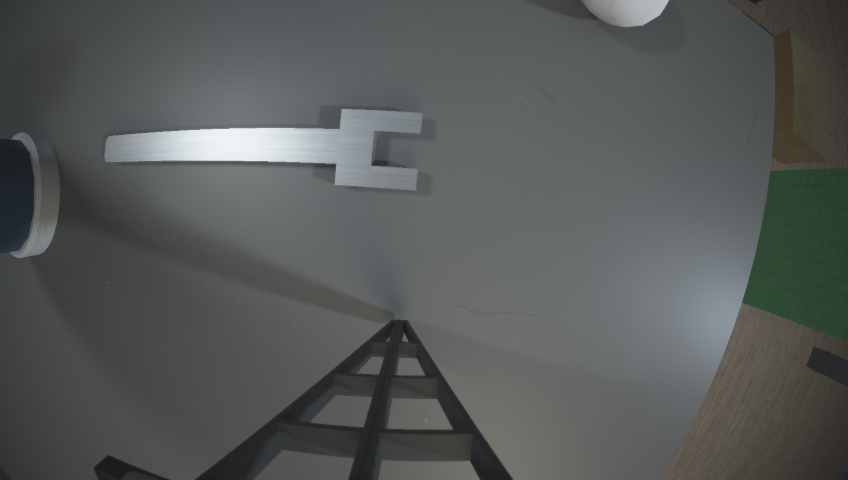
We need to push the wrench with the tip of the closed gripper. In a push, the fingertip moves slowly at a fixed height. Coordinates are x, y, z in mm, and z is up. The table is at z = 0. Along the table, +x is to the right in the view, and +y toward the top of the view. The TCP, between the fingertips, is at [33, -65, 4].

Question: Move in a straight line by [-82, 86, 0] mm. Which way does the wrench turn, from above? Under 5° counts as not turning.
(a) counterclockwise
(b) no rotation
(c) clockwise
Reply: b

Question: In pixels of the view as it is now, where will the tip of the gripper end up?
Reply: [227, 139]

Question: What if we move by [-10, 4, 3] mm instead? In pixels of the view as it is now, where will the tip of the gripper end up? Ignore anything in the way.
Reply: [375, 319]

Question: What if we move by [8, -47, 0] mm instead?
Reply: [418, 414]
